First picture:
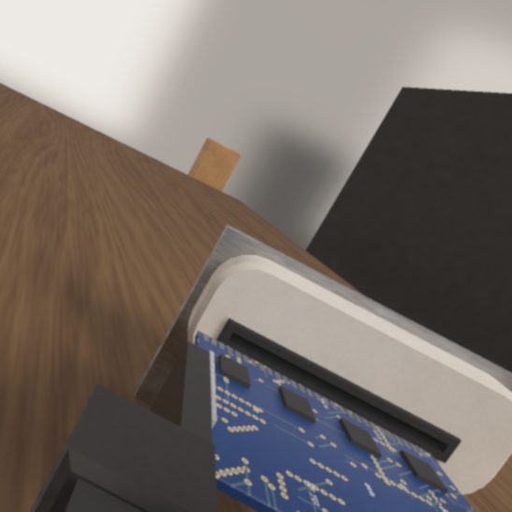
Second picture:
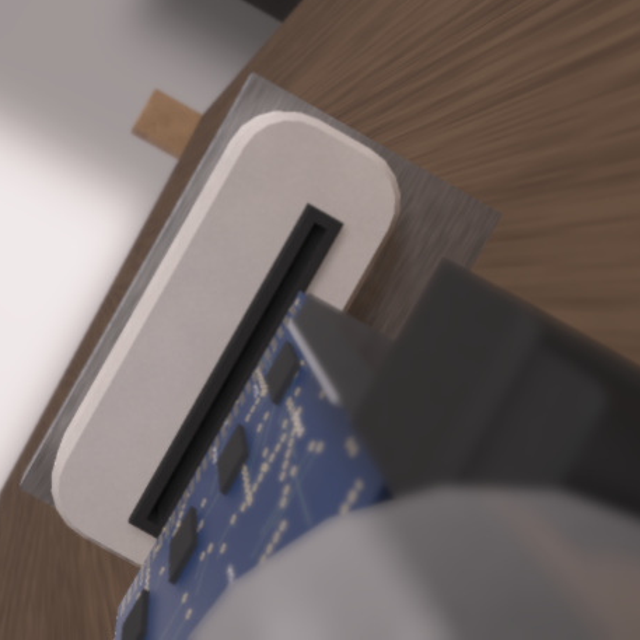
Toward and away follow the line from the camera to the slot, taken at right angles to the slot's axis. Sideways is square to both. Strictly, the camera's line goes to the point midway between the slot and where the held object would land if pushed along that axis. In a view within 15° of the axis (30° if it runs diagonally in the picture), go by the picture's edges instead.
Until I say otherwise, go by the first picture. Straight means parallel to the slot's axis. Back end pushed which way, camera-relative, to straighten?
Away from the camera.
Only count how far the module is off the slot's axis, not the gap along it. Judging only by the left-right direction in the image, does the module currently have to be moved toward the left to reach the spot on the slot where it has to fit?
No
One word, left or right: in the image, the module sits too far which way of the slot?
left
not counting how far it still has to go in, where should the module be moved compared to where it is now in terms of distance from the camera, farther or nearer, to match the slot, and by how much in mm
farther, 8 mm
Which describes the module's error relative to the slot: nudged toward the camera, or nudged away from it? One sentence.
It's nudged toward the camera.
